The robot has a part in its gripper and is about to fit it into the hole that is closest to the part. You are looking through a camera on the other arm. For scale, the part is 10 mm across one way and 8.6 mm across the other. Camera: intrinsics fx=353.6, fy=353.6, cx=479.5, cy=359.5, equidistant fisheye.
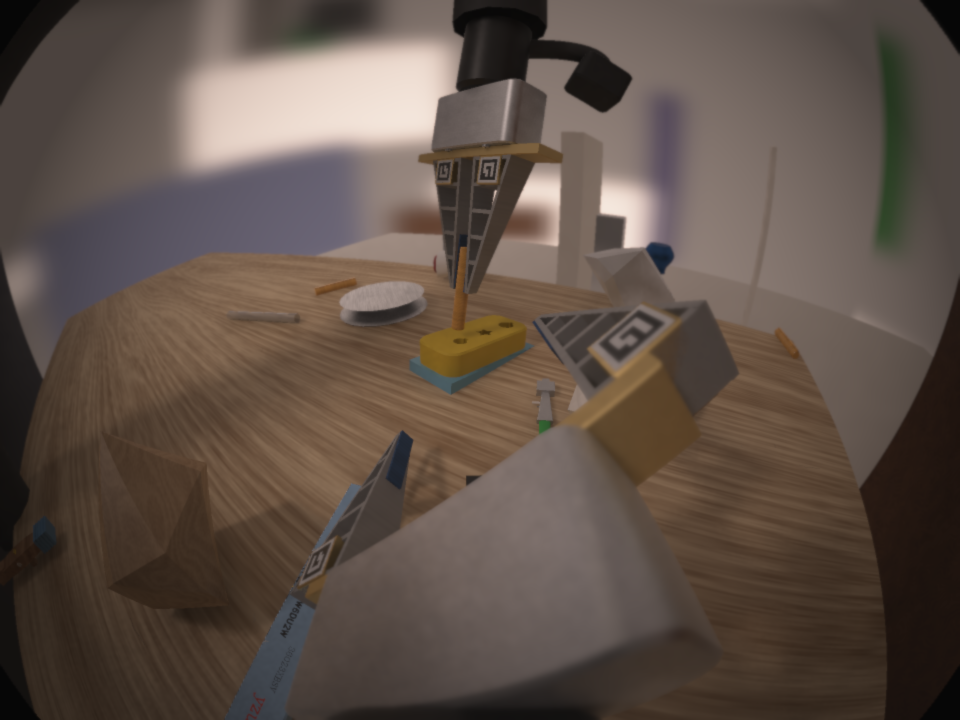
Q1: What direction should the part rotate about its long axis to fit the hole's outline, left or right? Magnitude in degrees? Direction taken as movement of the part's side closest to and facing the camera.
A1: Can't tell exactly from this view: somewhere between 33.0° left and 2.0° left. A closer look or another angle would help.

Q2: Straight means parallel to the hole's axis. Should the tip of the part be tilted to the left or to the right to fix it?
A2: The tip should be tilted to the right.

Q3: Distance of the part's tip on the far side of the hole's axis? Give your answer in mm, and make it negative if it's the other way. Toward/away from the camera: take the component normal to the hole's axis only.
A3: 6.1

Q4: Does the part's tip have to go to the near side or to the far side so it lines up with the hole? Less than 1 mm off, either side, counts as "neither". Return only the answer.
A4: near side

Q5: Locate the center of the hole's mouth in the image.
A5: [460, 341]

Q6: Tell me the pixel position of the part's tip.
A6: [457, 328]

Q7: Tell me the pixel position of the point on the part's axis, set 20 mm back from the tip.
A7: [461, 299]

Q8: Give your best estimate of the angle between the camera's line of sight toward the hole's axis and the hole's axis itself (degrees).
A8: 66.6

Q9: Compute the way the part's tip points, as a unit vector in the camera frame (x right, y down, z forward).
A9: [-0.13, 0.92, 0.38]

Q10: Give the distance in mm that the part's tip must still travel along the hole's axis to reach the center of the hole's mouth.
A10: 6.3 mm

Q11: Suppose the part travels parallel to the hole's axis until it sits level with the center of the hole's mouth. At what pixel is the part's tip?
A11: [457, 337]
